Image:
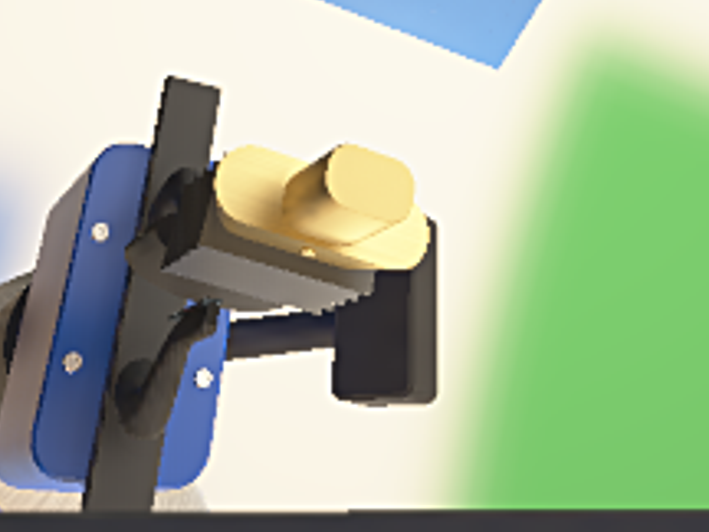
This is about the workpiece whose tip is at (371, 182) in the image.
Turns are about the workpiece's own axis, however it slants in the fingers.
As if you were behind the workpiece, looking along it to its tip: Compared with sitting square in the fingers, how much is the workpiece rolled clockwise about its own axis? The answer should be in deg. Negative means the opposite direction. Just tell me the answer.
-6

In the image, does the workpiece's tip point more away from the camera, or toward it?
toward

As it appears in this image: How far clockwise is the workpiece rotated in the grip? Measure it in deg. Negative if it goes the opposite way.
6
